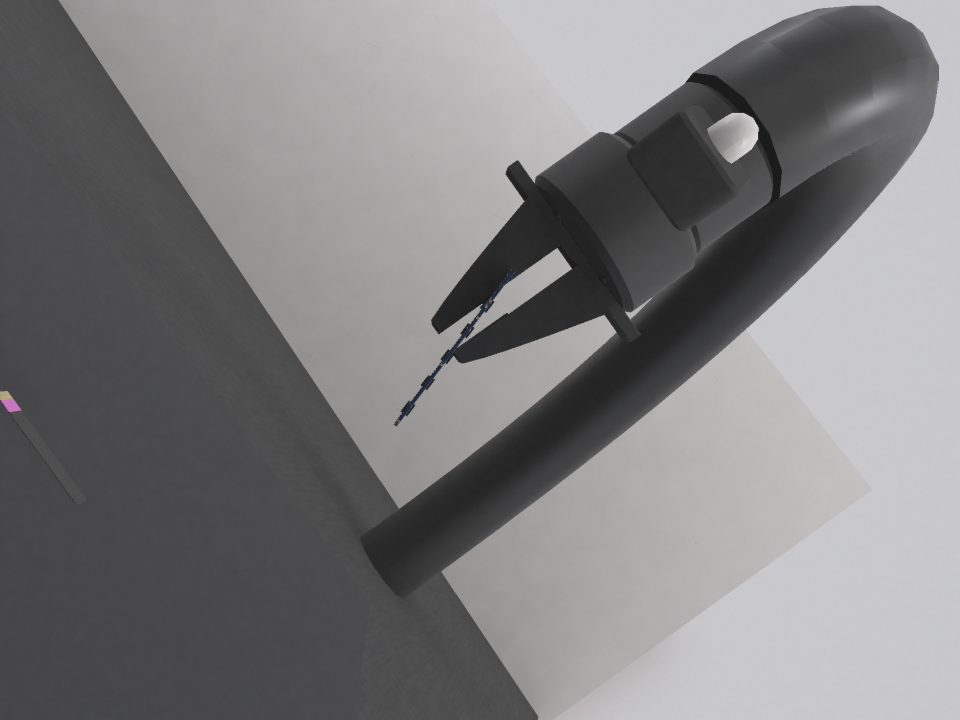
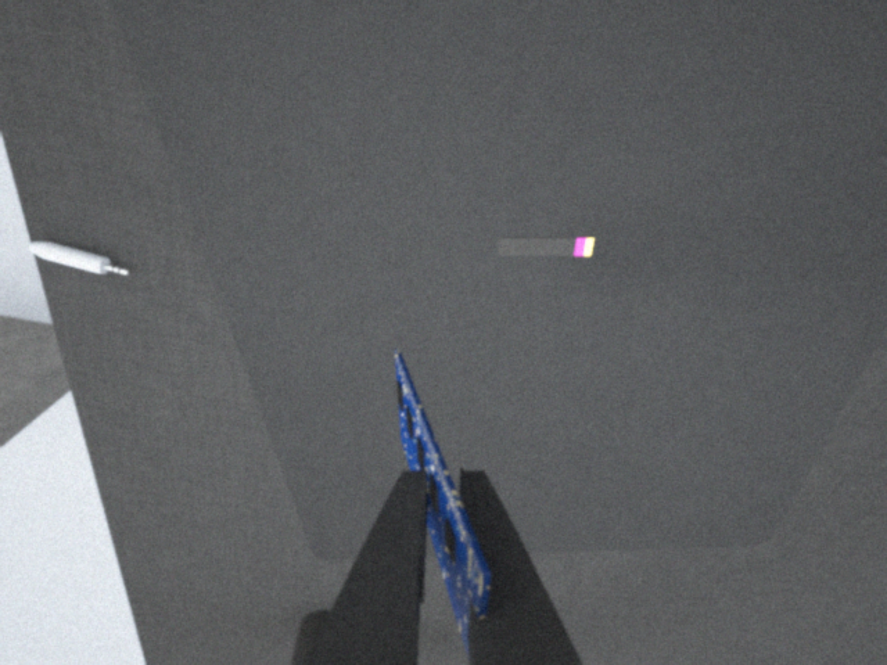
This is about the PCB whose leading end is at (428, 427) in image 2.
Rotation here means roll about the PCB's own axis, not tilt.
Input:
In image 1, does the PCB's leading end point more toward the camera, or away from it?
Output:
Toward
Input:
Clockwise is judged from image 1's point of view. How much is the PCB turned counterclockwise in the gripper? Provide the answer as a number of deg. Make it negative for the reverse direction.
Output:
17
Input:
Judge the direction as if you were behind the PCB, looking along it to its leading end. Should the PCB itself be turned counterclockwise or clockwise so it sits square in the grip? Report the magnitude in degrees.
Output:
17° counterclockwise
